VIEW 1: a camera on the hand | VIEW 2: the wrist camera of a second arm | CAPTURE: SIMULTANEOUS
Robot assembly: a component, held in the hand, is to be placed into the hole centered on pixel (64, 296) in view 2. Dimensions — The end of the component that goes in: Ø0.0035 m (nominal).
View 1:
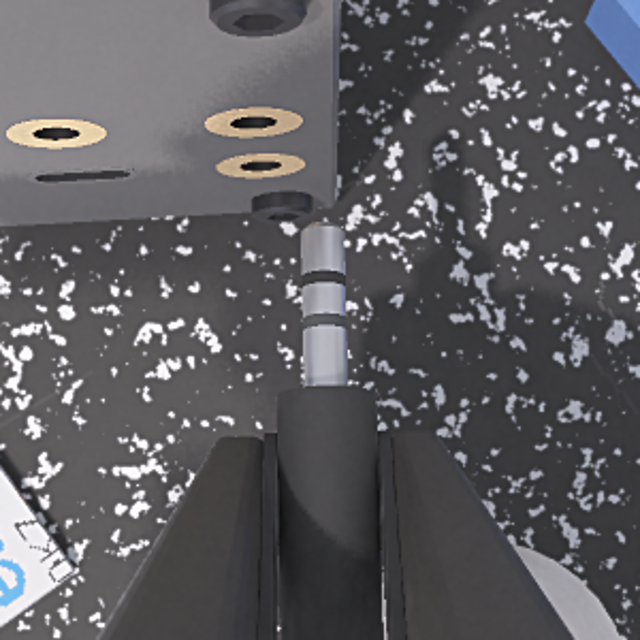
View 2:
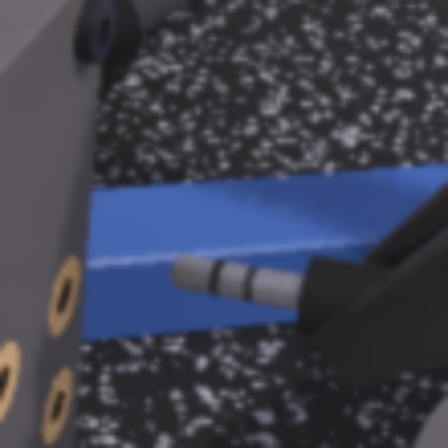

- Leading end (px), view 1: [322, 226]
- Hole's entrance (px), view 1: [253, 122]
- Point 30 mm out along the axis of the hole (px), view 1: [274, 483]
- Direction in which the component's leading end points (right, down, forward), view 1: [-0.03, -0.98, 0.20]
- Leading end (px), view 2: [175, 270]
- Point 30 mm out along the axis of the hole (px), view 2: [352, 372]
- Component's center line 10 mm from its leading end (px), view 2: [270, 287]
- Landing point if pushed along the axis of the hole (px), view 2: [83, 246]
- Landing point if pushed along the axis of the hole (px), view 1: [315, 108]
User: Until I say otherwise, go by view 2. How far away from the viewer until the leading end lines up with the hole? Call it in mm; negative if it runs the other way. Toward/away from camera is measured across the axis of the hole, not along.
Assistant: -3
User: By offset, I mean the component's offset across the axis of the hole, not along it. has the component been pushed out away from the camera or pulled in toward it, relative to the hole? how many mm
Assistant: pushed out away from the camera, 3 mm
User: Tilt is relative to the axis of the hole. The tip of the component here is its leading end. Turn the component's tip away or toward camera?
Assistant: toward
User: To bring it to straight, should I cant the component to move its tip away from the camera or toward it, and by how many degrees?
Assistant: Tip toward the camera, 5°
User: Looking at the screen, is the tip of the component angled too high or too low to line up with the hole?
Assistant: Too low
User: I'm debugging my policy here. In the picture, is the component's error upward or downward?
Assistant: Upward
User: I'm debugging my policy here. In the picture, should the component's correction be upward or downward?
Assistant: Downward
